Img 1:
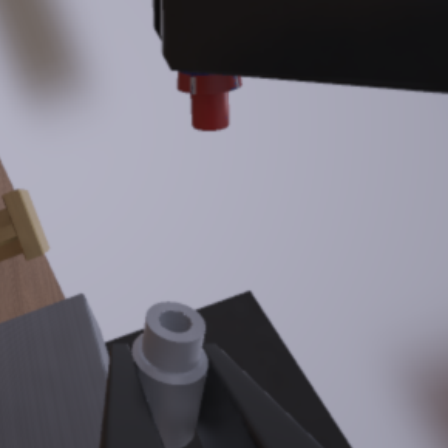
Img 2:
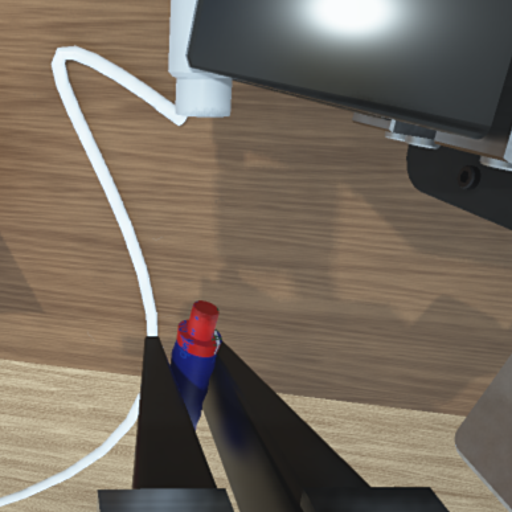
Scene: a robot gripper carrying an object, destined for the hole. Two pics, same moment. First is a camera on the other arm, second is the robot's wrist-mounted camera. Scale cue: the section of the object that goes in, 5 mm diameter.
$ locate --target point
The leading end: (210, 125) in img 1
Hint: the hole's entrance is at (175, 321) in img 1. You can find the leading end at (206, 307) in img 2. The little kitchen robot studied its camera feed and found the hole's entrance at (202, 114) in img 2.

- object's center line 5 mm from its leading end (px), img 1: (209, 91)
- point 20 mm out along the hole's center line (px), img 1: (191, 220)
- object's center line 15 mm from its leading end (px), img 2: (189, 371)
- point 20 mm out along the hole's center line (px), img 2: (197, 221)
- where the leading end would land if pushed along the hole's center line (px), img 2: (216, 114)
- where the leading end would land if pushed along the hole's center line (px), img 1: (176, 331)
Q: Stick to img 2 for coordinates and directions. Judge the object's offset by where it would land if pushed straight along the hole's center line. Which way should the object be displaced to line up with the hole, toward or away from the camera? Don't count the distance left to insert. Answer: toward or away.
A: toward
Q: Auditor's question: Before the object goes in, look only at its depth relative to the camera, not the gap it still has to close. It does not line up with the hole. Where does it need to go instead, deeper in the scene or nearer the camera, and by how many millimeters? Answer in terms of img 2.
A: Nearer the camera, 0.8 mm
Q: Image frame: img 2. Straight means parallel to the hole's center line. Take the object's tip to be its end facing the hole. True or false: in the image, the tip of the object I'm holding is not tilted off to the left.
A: True
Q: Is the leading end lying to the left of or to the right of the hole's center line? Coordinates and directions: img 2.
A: right
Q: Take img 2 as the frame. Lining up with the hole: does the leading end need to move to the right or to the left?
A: left
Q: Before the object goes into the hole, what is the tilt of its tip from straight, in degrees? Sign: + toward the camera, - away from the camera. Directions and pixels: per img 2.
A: +6.5°
